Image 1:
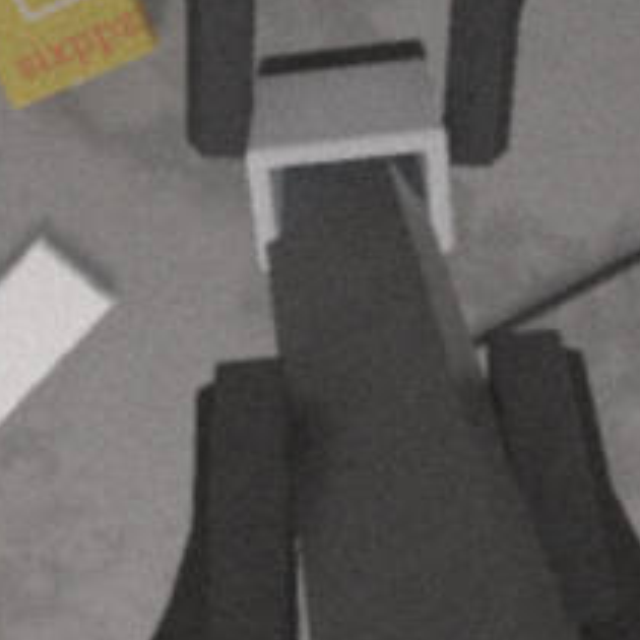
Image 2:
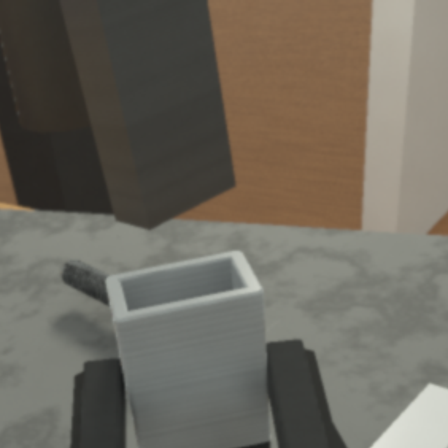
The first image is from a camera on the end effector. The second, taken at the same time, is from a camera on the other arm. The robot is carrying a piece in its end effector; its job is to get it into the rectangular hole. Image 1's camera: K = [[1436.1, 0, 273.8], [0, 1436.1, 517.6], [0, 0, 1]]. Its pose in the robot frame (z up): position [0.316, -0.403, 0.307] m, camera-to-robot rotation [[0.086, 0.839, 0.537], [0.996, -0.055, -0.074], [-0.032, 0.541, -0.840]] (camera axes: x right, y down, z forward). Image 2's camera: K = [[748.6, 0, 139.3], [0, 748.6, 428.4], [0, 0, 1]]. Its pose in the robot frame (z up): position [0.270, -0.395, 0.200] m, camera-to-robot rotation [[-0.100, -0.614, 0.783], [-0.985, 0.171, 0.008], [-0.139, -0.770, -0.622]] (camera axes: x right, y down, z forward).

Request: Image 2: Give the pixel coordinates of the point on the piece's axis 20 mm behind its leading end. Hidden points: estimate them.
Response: (146, 57)
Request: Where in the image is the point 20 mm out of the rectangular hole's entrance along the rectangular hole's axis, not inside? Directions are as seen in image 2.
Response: (165, 159)
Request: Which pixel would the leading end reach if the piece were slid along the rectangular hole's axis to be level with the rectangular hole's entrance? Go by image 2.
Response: (186, 288)
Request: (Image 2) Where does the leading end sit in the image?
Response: (176, 203)
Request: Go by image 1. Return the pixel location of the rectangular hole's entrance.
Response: (351, 202)
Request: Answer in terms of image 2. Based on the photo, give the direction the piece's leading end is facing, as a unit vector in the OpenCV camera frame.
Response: [0.22, 0.79, 0.57]
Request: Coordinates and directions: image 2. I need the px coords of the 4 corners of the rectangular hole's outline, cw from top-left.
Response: (119, 279), (230, 257), (246, 286), (127, 310)
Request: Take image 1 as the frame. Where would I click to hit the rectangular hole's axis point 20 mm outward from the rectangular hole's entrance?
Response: (354, 268)
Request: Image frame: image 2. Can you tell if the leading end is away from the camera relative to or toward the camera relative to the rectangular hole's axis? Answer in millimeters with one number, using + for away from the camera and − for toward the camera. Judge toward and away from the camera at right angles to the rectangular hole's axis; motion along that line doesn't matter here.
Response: -2.1
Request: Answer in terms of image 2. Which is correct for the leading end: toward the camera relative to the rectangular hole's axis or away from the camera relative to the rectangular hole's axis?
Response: Toward
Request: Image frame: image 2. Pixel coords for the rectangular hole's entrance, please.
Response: (180, 282)
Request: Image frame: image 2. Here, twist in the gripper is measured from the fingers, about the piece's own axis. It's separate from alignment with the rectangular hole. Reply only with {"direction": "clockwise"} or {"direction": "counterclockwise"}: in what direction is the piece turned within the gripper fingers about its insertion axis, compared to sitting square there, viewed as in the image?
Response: {"direction": "counterclockwise"}
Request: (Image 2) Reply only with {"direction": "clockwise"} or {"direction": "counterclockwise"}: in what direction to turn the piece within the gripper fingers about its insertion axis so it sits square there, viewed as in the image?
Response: {"direction": "clockwise"}
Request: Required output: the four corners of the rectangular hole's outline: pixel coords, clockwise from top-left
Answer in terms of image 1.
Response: (267, 168), (426, 150), (432, 236), (278, 252)
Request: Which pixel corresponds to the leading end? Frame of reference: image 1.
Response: (347, 229)
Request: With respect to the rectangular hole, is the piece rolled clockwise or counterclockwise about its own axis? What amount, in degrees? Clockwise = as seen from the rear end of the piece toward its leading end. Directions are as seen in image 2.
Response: Counterclockwise, 30 deg
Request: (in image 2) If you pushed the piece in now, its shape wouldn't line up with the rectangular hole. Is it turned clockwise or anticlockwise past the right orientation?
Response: It's turned anticlockwise past it.
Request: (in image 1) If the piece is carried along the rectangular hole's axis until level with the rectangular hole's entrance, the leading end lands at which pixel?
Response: (345, 185)
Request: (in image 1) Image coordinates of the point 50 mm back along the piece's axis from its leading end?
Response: (404, 485)
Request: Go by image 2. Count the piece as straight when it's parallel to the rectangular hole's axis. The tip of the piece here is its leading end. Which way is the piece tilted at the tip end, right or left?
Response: Right
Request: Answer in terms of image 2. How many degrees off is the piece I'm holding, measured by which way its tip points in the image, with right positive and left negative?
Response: 4°
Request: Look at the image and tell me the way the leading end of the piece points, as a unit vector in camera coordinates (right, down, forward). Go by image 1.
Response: [-0.05, -0.59, 0.81]
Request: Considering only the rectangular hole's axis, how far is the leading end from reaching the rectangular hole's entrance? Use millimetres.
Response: 14.1 mm
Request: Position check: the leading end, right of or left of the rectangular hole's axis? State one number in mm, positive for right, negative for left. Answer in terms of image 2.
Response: 0.8
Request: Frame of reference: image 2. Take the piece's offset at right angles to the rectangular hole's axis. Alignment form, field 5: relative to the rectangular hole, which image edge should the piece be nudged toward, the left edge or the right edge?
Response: Left edge
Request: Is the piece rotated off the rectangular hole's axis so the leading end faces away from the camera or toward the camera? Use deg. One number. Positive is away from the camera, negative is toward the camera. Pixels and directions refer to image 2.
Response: -3
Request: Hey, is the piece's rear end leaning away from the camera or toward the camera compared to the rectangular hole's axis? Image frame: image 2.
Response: Away
